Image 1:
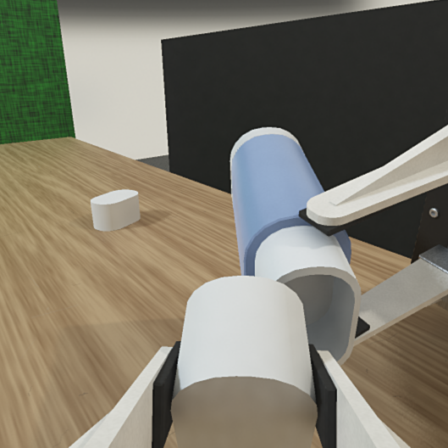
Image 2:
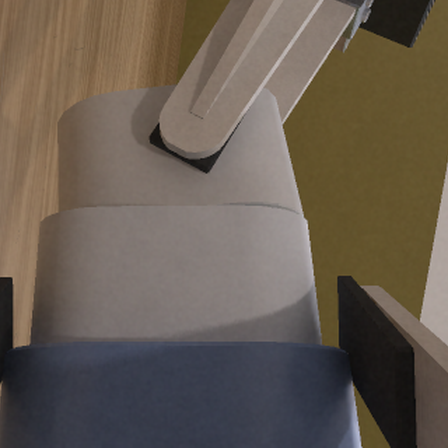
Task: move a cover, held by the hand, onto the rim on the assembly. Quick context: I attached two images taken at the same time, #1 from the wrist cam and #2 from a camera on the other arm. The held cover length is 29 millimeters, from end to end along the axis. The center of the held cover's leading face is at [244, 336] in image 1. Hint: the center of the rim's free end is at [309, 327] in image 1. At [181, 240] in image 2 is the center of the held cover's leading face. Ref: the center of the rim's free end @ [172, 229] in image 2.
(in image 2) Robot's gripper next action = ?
Swing the cover's tail end 5° right and 5° towards the camera, pivoting on its leading end. Move the cover 1.8 mm left and 21.1 mm towards the camera. Then push it straight on.

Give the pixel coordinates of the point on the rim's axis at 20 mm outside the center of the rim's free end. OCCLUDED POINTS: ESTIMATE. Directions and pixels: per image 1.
[326, 383]

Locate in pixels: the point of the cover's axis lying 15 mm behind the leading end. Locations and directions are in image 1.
[243, 382]

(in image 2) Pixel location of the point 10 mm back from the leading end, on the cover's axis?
[176, 196]

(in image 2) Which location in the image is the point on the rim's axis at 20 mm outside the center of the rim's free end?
[170, 130]

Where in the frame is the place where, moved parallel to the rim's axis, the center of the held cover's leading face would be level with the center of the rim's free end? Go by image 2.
[182, 256]

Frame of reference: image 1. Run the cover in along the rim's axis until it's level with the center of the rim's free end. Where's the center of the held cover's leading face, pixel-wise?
[243, 327]

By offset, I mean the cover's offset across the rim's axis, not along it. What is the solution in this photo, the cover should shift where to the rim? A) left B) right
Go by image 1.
B

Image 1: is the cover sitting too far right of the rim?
no
